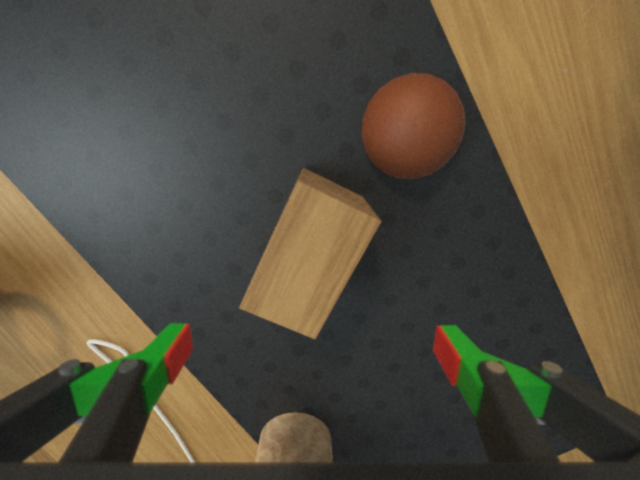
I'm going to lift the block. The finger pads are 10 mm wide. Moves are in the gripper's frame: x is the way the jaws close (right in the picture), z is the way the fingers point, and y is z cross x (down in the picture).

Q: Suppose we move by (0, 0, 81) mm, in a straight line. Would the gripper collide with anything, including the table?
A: No

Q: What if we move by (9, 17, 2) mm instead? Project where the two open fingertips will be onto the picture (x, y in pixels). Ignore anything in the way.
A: (223, 373) and (451, 374)

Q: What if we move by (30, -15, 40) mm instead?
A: (289, 254) and (474, 256)

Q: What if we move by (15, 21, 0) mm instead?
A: (239, 387) and (467, 388)

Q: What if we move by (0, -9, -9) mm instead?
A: (178, 328) and (447, 330)
